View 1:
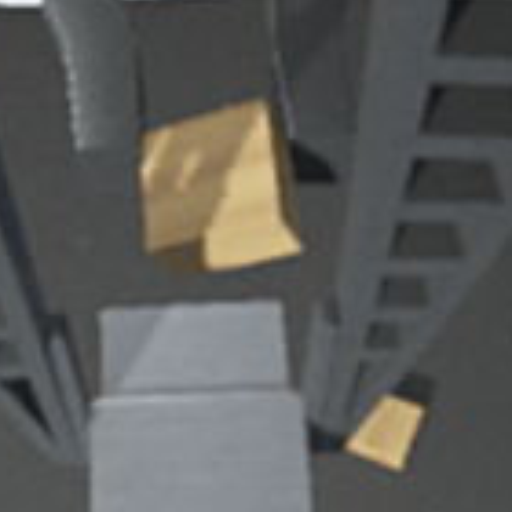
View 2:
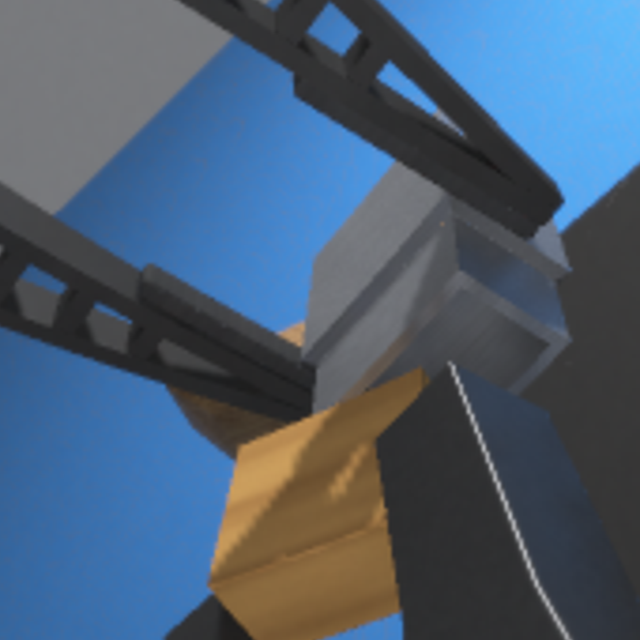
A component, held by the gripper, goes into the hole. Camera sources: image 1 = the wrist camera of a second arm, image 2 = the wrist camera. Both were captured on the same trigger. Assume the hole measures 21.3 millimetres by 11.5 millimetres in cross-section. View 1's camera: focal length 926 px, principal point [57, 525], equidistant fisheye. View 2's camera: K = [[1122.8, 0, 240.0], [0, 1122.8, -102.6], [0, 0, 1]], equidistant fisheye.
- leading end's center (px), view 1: [225, 251]
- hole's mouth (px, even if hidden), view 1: [191, 327]
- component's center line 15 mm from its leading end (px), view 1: [217, 162]
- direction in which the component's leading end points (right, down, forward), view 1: [0.00, 0.98, -0.21]
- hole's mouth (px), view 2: [438, 389]
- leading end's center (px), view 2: [354, 443]
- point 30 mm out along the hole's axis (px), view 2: [449, 594]
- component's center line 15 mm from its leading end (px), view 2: [345, 545]
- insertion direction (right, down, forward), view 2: [0.12, -0.16, 0.98]
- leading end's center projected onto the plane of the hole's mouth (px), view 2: [356, 393]
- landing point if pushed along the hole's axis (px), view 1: [229, 306]
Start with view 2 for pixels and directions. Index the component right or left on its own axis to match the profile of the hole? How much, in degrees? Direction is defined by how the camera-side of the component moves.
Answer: 23.1° left
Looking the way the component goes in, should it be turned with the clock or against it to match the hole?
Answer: Against it
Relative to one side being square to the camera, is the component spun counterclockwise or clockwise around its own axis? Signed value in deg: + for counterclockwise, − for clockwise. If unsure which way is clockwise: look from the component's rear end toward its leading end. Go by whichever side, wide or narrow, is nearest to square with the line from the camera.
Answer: 33.0
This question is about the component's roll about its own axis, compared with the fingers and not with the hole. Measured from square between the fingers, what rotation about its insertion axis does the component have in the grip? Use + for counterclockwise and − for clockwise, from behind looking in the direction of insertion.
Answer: -23.1°
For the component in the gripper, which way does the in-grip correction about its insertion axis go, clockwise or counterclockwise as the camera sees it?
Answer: counterclockwise
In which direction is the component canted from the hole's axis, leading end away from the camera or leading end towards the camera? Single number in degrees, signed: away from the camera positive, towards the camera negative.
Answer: 0.3
